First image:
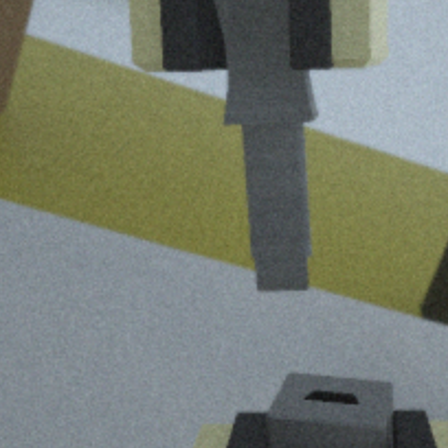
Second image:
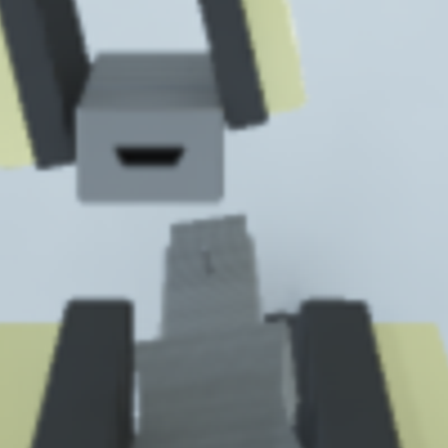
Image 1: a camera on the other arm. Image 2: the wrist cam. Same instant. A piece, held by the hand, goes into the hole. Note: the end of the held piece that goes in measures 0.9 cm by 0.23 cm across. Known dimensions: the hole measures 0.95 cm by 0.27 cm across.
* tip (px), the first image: (283, 288)
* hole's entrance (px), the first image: (332, 397)
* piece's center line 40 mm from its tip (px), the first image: (268, 58)
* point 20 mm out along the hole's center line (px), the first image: (329, 286)
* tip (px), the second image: (209, 227)
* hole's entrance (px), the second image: (149, 156)
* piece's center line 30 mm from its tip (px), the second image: (213, 373)
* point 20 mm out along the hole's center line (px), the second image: (139, 228)
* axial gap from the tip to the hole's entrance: 18.9 mm
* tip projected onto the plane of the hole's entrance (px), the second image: (210, 159)
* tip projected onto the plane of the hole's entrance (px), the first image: (287, 391)

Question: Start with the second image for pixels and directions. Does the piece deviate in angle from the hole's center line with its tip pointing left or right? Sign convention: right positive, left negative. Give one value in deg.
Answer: -1

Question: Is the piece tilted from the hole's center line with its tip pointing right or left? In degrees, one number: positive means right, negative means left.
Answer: -1

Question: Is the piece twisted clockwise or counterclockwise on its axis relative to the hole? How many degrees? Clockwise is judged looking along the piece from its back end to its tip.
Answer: counterclockwise, 8 degrees

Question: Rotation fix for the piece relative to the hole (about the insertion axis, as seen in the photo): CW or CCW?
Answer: CW

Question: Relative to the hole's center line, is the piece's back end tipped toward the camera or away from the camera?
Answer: toward

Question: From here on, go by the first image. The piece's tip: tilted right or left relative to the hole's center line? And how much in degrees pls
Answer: right, 2 degrees

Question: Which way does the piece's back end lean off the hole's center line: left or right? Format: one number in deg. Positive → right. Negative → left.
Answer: -2

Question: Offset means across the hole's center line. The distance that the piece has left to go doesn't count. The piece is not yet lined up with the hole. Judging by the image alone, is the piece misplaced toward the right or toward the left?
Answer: Toward the left

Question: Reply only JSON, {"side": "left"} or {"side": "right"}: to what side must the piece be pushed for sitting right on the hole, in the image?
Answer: {"side": "right"}
